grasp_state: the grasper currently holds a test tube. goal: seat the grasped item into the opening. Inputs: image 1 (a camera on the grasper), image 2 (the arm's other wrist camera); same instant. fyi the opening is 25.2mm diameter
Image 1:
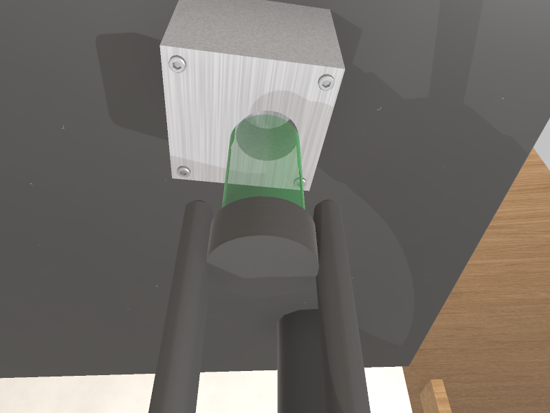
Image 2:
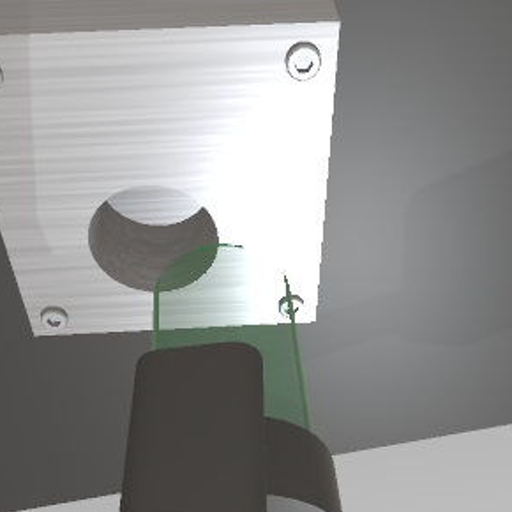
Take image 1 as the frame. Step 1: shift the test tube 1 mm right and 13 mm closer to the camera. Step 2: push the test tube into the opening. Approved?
No. That move goes the wrong way. Shift the test tube 1 mm right and 13 mm farther from the camera. Then guide it straight in.
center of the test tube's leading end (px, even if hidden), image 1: [264, 142]
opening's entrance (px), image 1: [267, 137]
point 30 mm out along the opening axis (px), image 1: [266, 190]
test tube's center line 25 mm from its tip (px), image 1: [263, 194]
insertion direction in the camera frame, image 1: [-0.01, -0.75, 0.66]
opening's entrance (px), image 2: [154, 242]
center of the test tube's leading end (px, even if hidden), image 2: [222, 296]
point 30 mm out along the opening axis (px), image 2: [151, 353]
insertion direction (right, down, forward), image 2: [-0.06, -0.78, 0.63]
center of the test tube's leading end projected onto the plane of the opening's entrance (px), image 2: [218, 229]
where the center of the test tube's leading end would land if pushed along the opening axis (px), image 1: [265, 110]
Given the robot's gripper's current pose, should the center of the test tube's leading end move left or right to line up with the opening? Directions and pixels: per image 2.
left
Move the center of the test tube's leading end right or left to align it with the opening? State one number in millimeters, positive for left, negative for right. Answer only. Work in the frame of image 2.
12
